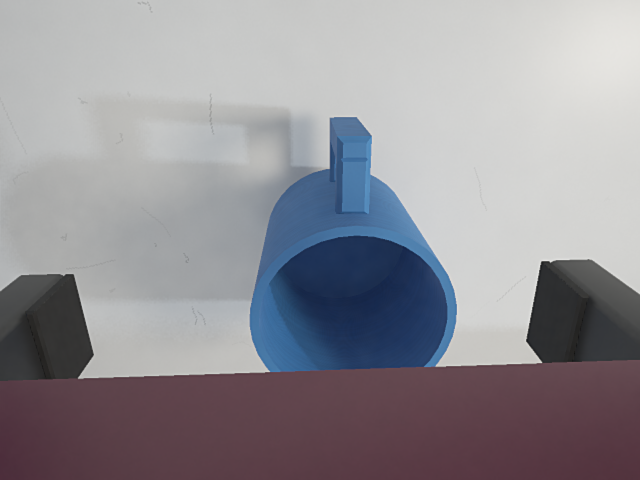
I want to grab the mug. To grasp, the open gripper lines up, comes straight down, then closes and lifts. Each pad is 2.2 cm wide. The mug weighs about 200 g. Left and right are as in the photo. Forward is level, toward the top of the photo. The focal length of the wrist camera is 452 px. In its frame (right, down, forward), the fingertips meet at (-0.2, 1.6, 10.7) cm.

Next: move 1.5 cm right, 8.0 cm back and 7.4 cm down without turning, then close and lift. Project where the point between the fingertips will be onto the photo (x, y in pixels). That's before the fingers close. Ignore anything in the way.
(343, 374)

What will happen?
It slips out as the fingers close.

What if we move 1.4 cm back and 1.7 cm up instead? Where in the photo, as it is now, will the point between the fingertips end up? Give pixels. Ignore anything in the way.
(312, 405)

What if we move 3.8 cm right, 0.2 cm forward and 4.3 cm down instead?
(426, 232)

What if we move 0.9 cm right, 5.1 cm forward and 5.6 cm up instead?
(424, 124)
